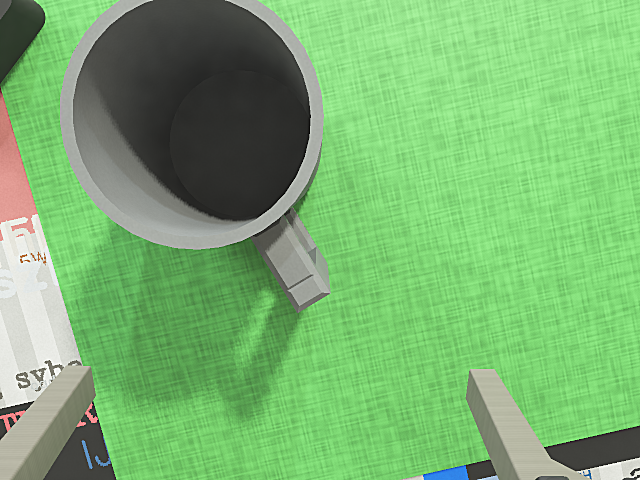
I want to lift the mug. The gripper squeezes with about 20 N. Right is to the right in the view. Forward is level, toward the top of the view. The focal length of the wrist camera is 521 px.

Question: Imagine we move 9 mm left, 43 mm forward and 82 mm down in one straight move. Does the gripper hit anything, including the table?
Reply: No

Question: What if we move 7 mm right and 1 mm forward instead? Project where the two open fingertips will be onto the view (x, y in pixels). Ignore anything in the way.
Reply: (120, 379) and (494, 382)

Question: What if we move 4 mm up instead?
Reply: (86, 387) and (472, 390)

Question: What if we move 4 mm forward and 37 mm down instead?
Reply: (138, 331) and (437, 333)

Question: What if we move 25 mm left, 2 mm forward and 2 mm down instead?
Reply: (8, 372) and (376, 374)
